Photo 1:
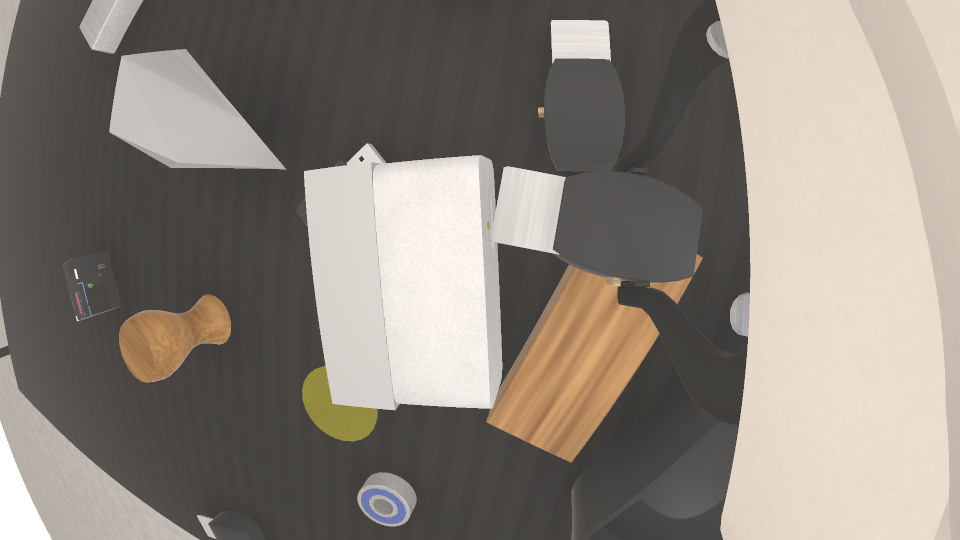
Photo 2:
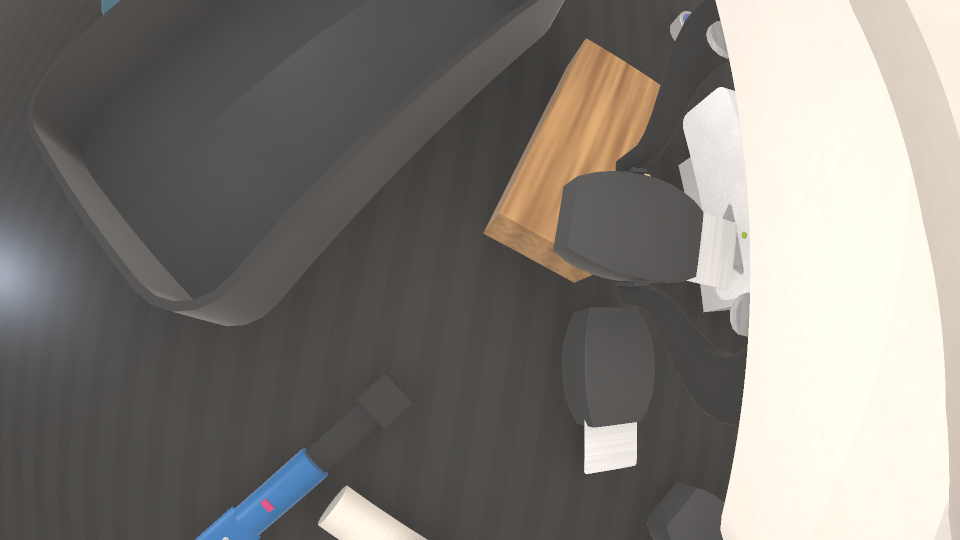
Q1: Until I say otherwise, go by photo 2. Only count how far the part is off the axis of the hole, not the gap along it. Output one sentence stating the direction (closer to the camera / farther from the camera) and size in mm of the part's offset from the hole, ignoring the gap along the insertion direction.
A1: The part is 1.4 mm closer to the camera.
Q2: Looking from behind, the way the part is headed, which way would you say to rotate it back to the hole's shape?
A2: Counterclockwise.
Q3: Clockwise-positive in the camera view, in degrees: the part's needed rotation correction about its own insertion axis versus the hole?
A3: -11°
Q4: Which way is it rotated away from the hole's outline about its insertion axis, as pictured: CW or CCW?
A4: CW
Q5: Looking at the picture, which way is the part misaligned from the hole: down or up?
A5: Down
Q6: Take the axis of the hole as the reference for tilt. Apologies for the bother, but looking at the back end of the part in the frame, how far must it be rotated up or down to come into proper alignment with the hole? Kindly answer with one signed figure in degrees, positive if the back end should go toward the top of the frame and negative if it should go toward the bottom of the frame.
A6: -11°
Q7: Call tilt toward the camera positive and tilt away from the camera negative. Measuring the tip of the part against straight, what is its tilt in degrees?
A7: +8°
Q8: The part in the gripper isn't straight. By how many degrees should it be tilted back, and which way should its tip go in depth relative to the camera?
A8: 8°, tip away from the camera
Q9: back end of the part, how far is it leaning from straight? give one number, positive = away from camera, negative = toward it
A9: +8°
